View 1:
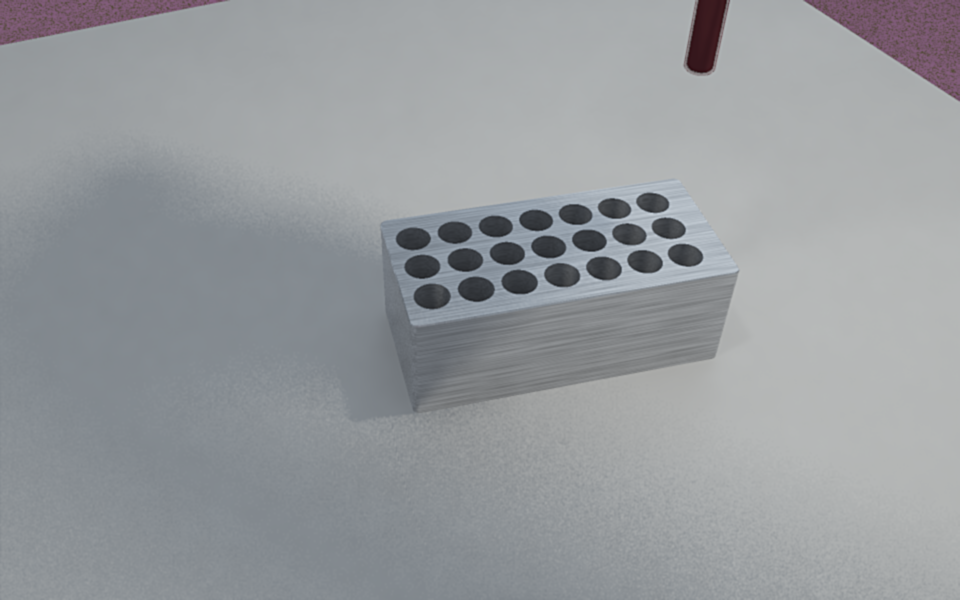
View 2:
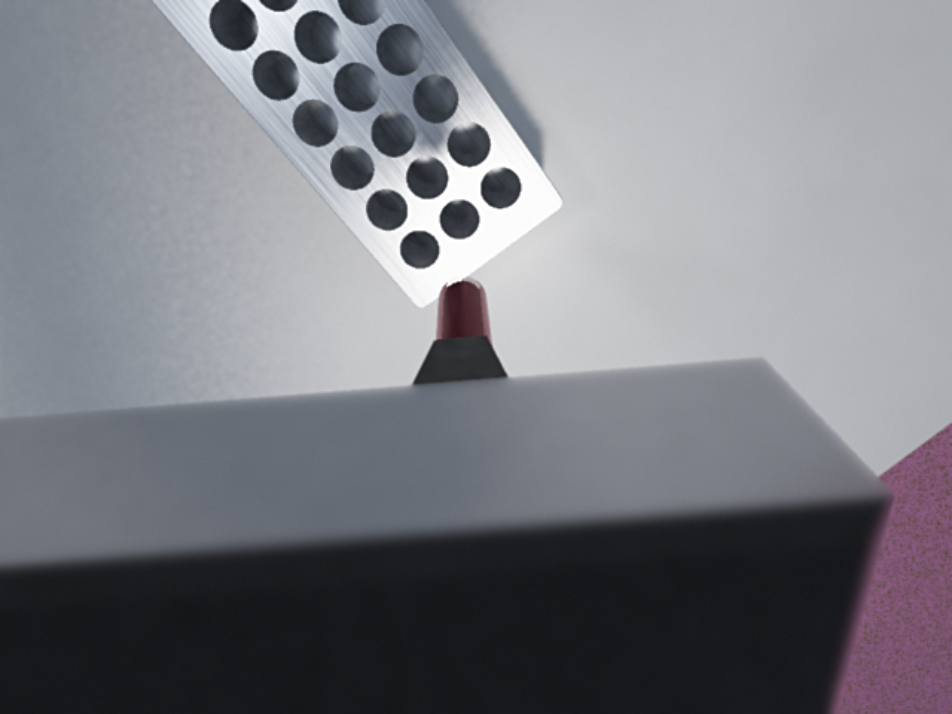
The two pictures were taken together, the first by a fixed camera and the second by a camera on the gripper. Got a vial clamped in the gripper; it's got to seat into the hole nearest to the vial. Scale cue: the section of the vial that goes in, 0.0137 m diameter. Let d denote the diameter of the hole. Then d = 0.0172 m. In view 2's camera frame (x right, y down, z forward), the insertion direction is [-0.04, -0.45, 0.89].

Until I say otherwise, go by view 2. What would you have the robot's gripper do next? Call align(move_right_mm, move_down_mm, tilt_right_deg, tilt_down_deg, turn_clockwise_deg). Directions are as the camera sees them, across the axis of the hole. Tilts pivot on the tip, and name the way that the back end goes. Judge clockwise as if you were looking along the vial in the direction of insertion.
align(0.4, 0.7, 0, 0, 0)
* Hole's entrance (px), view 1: [668, 228]
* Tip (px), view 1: [699, 68]
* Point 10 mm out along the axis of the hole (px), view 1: [671, 212]
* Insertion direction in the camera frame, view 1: [-0.02, 0.73, 0.69]
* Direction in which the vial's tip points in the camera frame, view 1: [-0.02, 0.72, 0.69]
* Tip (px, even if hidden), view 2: [462, 298]
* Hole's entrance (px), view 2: [459, 219]
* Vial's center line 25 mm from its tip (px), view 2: [463, 334]
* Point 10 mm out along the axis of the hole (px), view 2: [459, 226]
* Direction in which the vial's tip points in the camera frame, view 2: [-0.03, -0.45, 0.89]
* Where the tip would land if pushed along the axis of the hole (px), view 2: [458, 217]
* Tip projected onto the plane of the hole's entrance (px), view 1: [666, 228]
